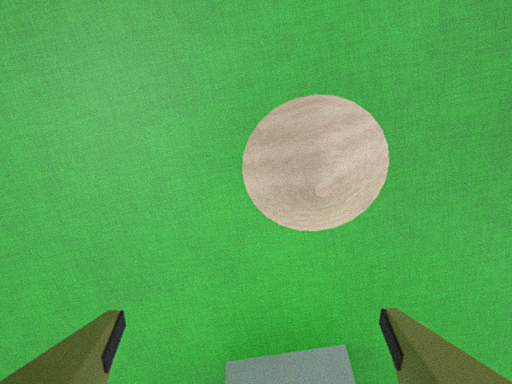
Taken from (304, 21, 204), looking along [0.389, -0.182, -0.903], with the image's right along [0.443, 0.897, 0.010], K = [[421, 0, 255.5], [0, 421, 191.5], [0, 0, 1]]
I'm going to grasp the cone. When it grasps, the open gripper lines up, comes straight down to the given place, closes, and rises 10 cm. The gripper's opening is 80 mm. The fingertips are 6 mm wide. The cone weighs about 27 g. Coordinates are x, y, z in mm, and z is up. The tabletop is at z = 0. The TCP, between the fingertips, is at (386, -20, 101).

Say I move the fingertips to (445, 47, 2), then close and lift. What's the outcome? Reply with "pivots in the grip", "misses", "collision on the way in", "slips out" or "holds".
collision on the way in

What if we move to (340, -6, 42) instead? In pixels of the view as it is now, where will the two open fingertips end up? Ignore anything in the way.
(128, 118) and (333, 117)

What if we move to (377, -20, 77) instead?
(128, 253) and (353, 252)

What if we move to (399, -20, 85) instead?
(157, 311) and (379, 309)

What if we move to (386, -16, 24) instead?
(175, 201) and (343, 201)

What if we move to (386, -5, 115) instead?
(157, 334) and (445, 332)

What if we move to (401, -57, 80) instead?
(81, 339) and (287, 337)

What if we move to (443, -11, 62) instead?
(238, 338) and (417, 336)
